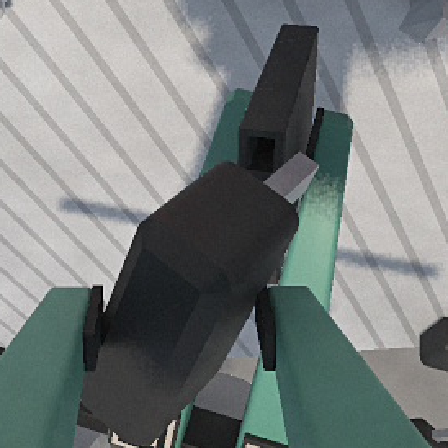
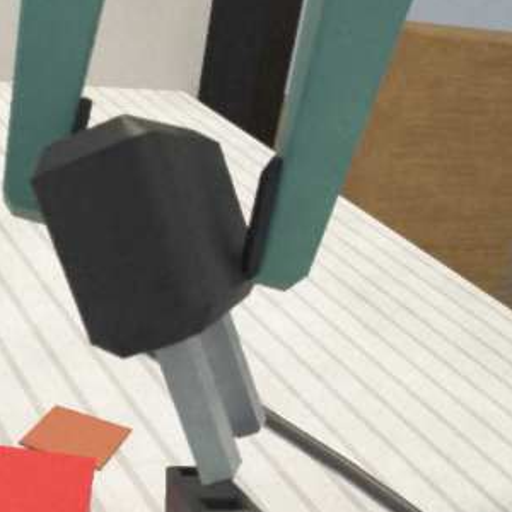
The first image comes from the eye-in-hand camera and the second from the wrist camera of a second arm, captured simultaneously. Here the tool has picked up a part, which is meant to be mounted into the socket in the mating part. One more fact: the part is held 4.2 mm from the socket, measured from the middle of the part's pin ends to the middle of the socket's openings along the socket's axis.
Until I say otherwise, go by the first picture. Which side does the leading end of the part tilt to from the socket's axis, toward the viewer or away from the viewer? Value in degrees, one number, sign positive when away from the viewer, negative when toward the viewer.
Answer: -4
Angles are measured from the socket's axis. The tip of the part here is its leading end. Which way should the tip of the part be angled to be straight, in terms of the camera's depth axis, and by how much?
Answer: Away from the camera, 4°
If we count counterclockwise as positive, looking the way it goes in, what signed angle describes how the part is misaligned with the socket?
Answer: -21°
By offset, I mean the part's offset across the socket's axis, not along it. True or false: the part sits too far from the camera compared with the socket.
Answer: False
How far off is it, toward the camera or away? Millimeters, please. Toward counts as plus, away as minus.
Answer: +3 mm
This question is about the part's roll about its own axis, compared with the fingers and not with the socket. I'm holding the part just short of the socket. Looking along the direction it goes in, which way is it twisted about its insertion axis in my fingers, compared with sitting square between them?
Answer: Clockwise
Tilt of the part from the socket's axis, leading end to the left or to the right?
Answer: Right
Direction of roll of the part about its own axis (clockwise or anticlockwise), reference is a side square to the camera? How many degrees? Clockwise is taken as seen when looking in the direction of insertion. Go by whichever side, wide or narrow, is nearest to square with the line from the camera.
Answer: Anticlockwise, 14°
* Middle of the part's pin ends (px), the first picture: (279, 215)
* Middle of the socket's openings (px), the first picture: (258, 209)
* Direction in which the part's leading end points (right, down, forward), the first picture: [0.58, -0.37, 0.73]
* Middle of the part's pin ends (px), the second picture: (239, 452)
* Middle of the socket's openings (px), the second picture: (209, 486)
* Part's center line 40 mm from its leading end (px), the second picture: (134, 153)
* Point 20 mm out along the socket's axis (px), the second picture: (211, 332)
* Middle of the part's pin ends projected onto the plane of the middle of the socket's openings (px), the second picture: (238, 482)
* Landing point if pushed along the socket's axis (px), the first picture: (282, 203)
